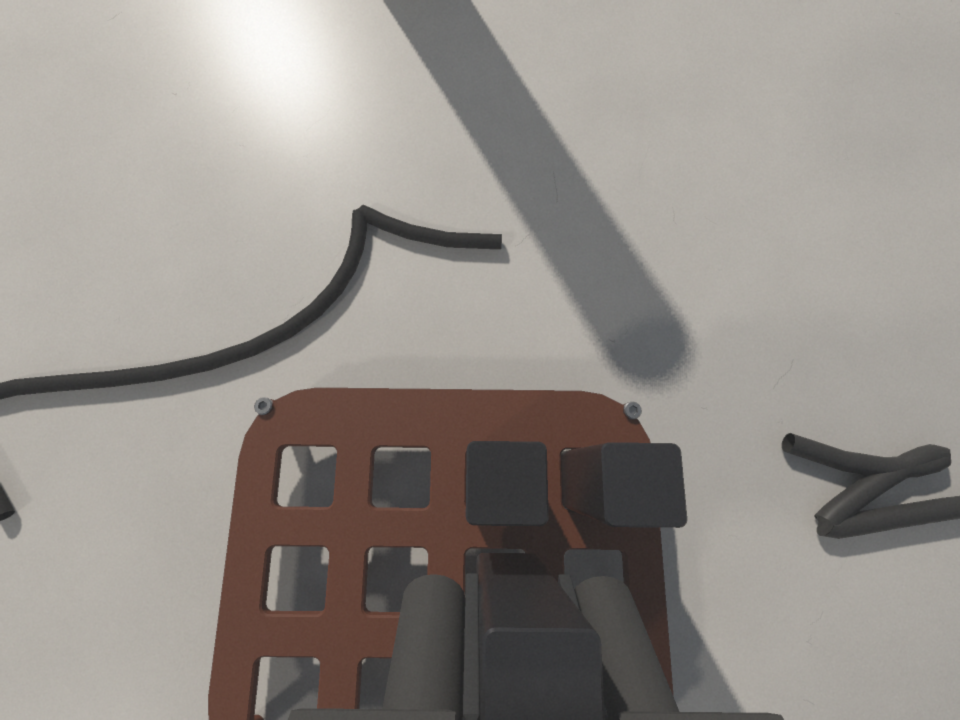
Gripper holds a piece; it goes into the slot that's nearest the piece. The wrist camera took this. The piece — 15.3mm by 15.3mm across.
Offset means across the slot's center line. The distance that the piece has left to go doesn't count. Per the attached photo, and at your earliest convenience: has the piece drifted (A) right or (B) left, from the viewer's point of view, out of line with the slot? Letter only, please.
A
